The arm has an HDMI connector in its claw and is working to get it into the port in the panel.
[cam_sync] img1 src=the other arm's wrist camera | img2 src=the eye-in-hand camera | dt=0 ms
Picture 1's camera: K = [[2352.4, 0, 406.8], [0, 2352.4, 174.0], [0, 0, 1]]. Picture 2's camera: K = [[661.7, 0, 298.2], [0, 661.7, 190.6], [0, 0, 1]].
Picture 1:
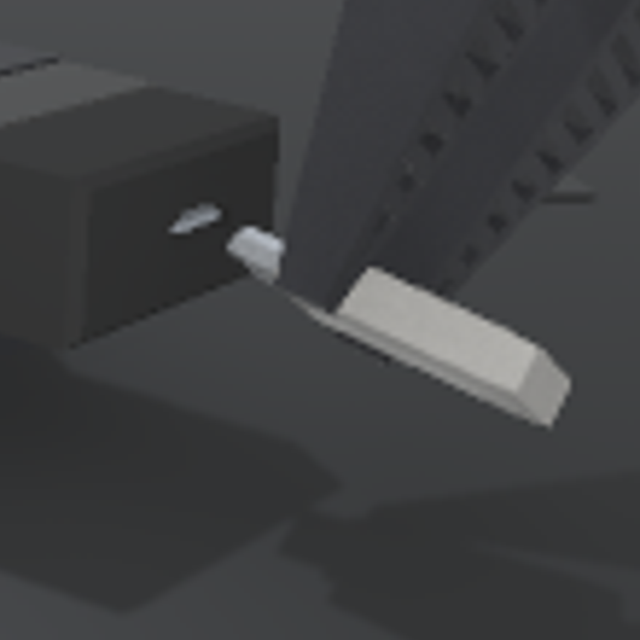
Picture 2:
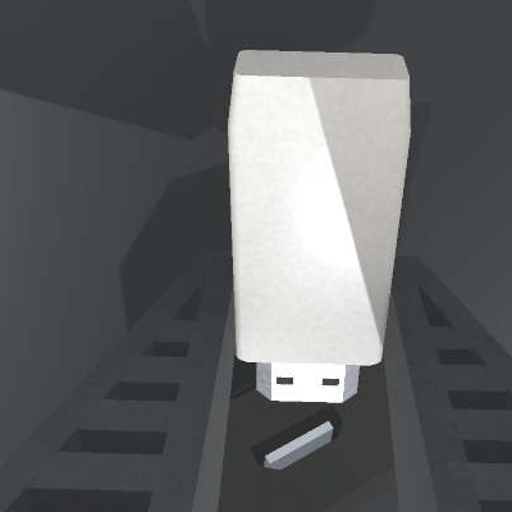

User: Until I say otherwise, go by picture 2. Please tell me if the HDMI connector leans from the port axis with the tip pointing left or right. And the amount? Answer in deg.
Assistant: 5° right
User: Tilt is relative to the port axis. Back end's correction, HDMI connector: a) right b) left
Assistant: a
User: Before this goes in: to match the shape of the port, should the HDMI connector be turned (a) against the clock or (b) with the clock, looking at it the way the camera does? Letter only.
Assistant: a
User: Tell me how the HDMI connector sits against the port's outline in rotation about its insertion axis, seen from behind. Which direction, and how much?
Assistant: Clockwise, 34 degrees
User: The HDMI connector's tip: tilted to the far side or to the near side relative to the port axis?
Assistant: Near side
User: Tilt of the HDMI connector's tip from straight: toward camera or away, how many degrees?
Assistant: Toward, 8°
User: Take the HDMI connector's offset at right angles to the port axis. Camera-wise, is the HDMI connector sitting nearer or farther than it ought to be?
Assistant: farther
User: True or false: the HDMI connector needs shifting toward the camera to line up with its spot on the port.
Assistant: True
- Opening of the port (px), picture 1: (201, 222)
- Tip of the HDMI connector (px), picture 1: (252, 251)
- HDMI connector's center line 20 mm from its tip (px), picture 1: (369, 306)
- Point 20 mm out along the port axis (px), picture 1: (320, 253)
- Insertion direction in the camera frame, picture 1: [-0.87, -0.20, 0.45]
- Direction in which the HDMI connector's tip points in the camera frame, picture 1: [-0.83, -0.36, 0.43]
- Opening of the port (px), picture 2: (300, 439)
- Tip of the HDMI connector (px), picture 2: (306, 390)
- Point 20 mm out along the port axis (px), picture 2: (314, 360)
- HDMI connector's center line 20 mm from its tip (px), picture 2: (311, 280)
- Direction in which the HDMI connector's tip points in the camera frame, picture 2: [-0.02, 0.84, 0.53]
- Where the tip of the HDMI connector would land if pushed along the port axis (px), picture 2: (300, 425)
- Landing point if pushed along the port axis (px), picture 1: (196, 236)
